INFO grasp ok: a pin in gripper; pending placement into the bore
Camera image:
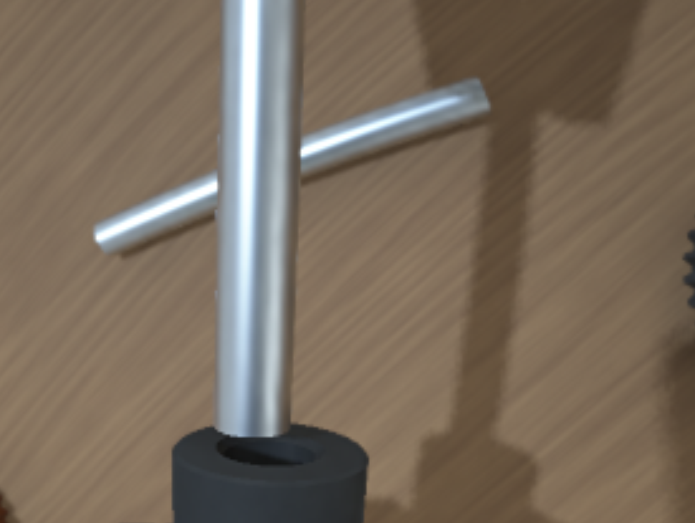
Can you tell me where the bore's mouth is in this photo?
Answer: [270, 448]
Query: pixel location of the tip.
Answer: [252, 426]
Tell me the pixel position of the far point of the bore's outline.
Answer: [270, 434]
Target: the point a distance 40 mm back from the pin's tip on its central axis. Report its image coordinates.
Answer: [262, 26]
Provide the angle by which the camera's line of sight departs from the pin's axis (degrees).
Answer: 73 degrees
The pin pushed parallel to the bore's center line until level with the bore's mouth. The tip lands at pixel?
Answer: [251, 446]
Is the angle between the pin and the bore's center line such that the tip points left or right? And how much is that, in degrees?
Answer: 0 degrees
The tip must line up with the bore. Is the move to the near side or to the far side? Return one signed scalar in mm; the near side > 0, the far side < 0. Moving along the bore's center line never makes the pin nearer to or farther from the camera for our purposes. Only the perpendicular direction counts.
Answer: 0.4
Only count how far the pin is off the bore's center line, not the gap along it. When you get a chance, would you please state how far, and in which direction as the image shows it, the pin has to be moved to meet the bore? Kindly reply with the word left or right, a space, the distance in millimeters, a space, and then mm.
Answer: right 2.0 mm
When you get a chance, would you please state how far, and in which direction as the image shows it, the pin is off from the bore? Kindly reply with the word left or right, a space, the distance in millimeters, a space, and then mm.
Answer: left 2.0 mm
